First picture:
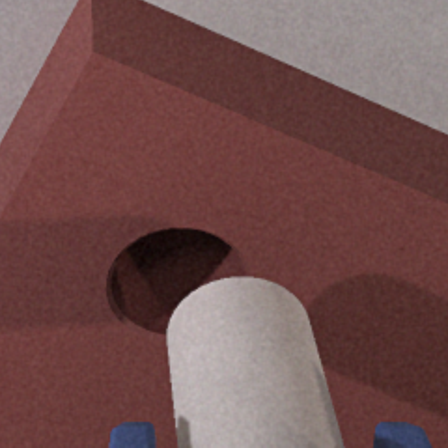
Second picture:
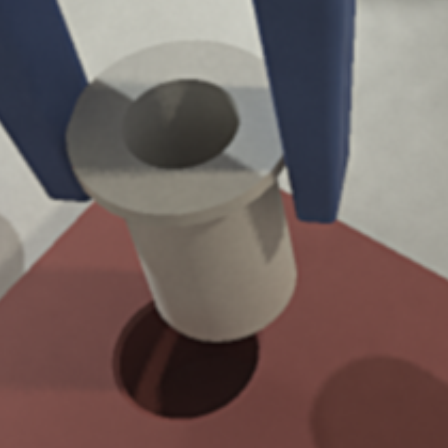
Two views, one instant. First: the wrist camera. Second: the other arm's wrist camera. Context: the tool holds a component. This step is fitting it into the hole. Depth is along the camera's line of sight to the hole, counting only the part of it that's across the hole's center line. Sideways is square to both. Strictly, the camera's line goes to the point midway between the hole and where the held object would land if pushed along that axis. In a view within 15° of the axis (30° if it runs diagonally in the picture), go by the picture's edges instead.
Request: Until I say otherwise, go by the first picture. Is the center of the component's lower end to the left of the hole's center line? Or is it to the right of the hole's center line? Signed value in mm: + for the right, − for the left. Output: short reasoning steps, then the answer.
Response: Leading end at [238, 335], hole at [178, 286]
Gap along the axis ≈ 12.2 mm
Pushed straight in, it lands at [225, 262]
Its miss has a component of 49.5 px to the right
Scale that way ≈ 8.12 px/mm
Offset = 49.5 / 8.12 = 6.1 mm
=> 6.1
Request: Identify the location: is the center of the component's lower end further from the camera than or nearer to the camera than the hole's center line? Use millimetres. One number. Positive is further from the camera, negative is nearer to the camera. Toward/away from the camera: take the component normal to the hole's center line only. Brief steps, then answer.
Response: The first picture: leading end at [238, 335], hole at [178, 286]
The second picture: leading end at [225, 279], hole at [188, 353]
Let g be the gap along the axis, d the offset away from the first picture's camera, and s the offset to the right in the first picture
s ≈ 6.1 mm
In the first picture it looks 5.8 mm out along the axis: 0.66 g + 0.75 d - 0.02 s = 5.8
In the second picture it looks 6.3 mm out along the axis: 0.49 g - 0.81 d - 0.32 s = 6.3
Solving: g = 12.2 mm, d = -2.8 mm
=> -2.8
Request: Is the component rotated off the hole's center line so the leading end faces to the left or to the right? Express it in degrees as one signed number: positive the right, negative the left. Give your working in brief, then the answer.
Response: Leading end at [238, 335]
10 mm back along its center line: [251, 402]
If it were straight, that would be at [251, 405]
The difference has a component of 0.4 px to the right
At about 9.61 px/mm, that's 0.4 / 9.61 = 0.0 mm
Its rear end leans asin(0.0 / 10) = 0° that way
=> 0
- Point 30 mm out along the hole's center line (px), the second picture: [136, 218]
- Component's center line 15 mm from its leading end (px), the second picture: [204, 204]
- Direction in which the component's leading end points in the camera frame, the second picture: [-0.04, 0.59, 0.81]
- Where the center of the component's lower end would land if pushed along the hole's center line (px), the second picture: [240, 330]
